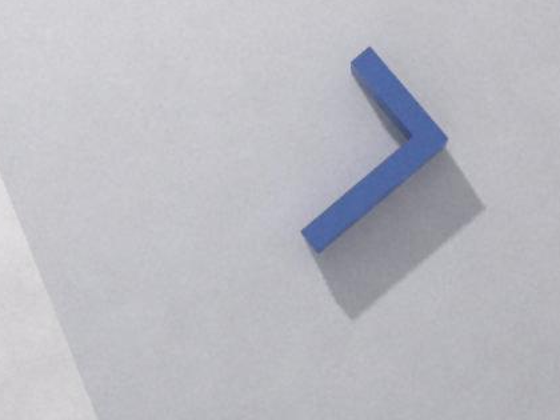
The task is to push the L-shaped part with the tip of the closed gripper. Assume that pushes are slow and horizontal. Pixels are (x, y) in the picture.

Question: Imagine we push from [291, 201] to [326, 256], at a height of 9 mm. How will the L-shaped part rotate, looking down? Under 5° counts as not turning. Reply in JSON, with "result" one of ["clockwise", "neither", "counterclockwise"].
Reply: {"result": "counterclockwise"}
